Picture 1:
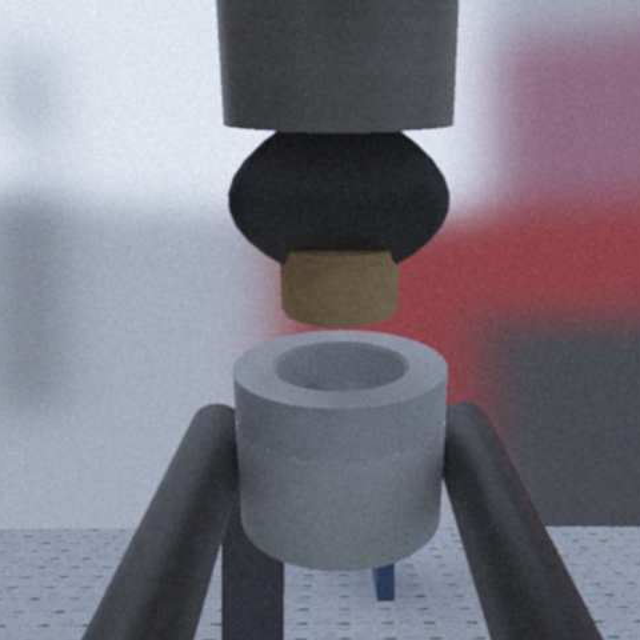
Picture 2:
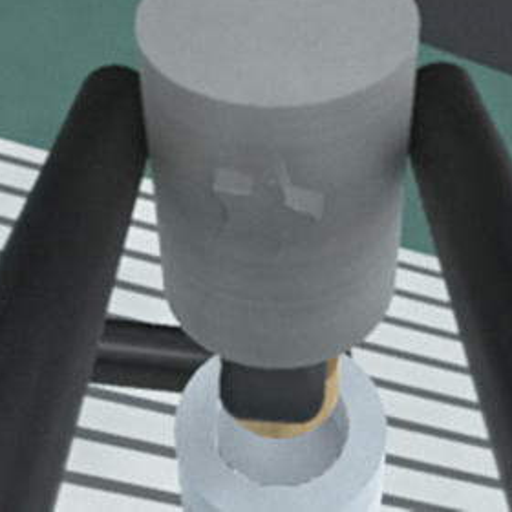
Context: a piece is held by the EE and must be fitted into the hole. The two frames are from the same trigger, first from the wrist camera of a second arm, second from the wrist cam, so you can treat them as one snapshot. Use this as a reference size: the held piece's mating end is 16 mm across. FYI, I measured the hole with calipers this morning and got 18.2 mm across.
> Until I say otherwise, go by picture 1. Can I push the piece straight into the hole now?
Yes. It's lined up and straight, so push it straight in.
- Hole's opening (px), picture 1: (340, 364)
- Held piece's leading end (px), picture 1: (340, 309)
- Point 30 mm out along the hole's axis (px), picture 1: (338, 142)
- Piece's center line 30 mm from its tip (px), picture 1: (338, 75)
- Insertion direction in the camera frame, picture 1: [0.00, 0.93, 0.36]
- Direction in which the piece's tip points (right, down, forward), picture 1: [0.00, 0.93, 0.36]
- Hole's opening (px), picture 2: (280, 422)
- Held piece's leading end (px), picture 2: (280, 388)
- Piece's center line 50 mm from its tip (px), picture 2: (278, 109)
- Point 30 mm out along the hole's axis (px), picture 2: (279, 281)
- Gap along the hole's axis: 8.0 mm
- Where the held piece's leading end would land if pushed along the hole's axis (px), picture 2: (280, 422)
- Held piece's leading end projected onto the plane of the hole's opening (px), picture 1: (340, 364)
